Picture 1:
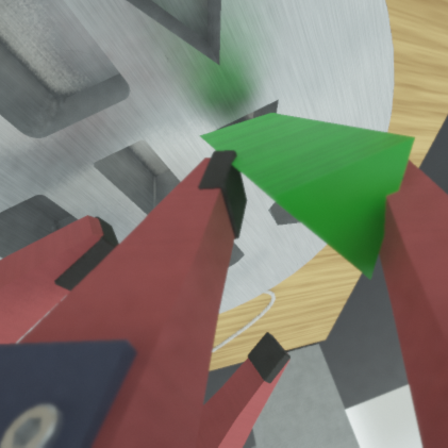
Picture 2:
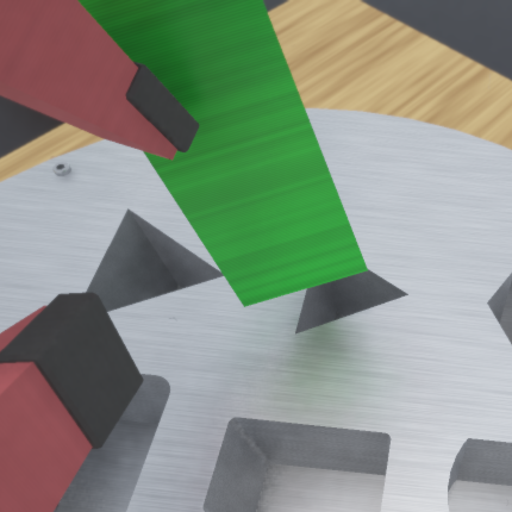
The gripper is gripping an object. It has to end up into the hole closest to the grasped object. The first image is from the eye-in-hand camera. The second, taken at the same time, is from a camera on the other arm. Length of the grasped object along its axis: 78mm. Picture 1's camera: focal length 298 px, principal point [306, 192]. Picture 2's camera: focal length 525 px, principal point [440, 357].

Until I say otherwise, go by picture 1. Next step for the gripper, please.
Swing the object's rear end 12 degrees to the left and 17 degrees away from the viewer, pivoting on its tip. Turn it 12 degrees anticlockwise, as seen from its rear end. Shift the object 6 mm to the right and 6 mm away from the viewer. Then slide it straight in.

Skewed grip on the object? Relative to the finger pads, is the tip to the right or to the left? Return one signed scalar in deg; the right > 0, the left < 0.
-27
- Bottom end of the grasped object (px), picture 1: [243, 144]
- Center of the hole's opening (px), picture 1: [254, 132]
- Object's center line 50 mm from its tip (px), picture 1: [295, 173]
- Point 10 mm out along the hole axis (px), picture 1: [259, 143]
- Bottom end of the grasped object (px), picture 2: [305, 267]
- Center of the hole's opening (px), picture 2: [341, 287]
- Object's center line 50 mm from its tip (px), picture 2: [196, 48]
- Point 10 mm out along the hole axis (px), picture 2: [337, 265]
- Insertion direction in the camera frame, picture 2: [-0.05, 0.47, 0.88]
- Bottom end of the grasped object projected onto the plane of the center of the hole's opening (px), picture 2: [315, 302]
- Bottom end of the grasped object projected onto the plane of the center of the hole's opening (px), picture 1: [236, 127]

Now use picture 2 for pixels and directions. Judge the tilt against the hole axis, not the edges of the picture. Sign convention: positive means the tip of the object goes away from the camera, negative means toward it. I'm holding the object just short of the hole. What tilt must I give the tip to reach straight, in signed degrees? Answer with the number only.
18

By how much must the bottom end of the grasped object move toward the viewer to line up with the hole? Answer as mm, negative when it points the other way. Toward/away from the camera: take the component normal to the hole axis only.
-3

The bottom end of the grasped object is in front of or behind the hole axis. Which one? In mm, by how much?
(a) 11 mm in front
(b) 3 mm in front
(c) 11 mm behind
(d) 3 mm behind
b

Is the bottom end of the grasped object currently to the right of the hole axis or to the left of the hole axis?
Left
